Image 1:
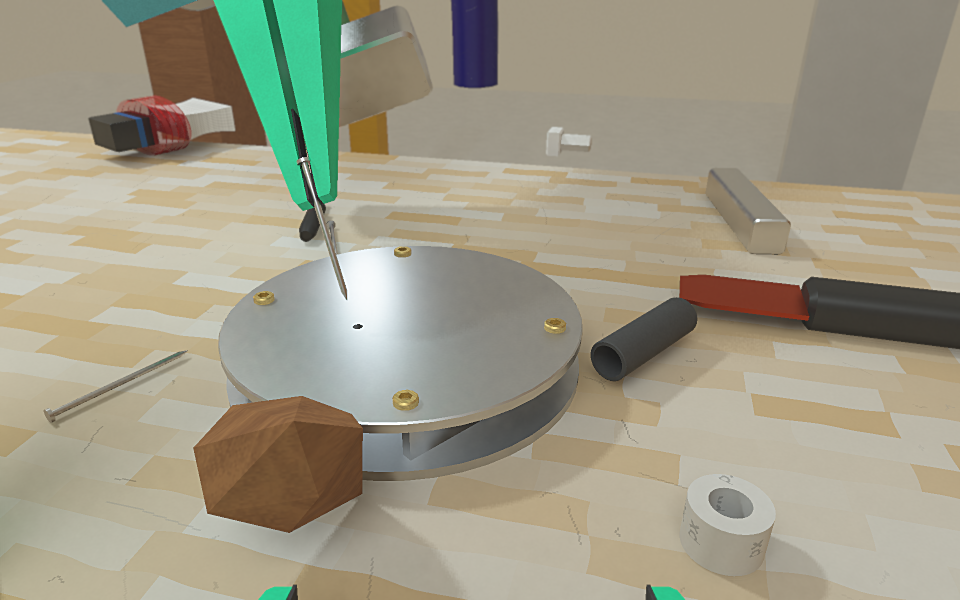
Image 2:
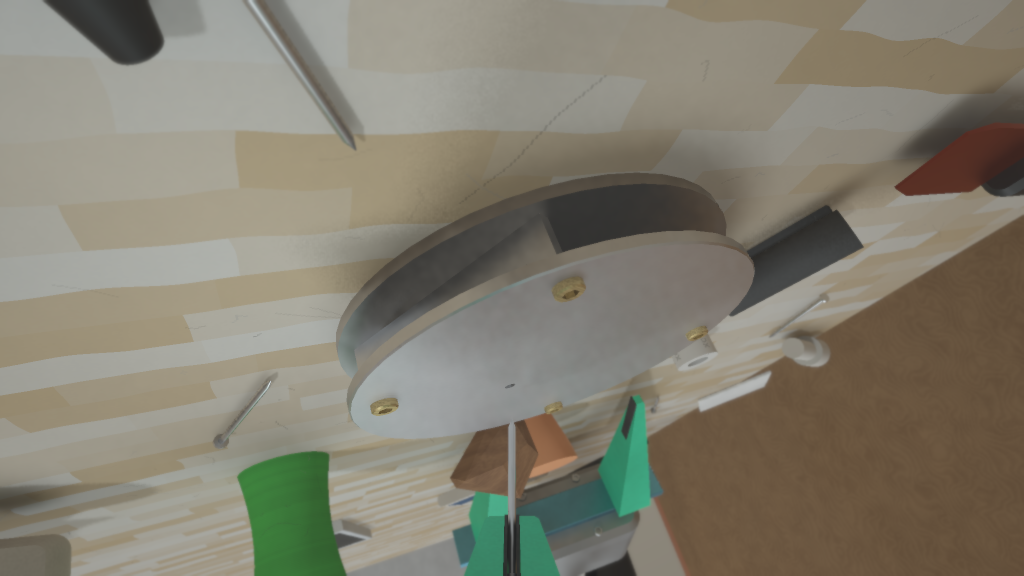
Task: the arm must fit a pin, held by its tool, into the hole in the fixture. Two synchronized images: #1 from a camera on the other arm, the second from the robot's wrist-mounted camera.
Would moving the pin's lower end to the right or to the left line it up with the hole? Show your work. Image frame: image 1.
Tip at (347, 300), hole at (357, 326)
Gap along the axis ≈ 8.4 mm
Pushed straight in, it lands at (349, 327)
Its miss has a component of 8.2 px to the left
Scale that way ≈ 3.59 px/mm
Offset = 8.2 / 3.59 = 2.3 mm
So: Right
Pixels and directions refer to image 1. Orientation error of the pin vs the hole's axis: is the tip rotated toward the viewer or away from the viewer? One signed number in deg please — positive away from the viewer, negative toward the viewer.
-32
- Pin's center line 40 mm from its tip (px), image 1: (304, 163)
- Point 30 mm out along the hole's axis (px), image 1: (348, 227)
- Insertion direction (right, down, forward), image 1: [0.00, 0.89, 0.46]
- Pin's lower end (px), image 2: (512, 419)
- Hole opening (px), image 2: (510, 386)
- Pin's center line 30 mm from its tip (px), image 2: (512, 528)
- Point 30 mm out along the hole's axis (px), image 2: (549, 502)
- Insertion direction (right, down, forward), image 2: [-0.31, -0.85, 0.43]
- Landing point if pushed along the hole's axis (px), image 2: (501, 388)
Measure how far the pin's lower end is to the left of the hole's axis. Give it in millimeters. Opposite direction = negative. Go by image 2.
2.3
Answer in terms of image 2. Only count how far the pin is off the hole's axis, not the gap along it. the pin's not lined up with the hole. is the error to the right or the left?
to the left
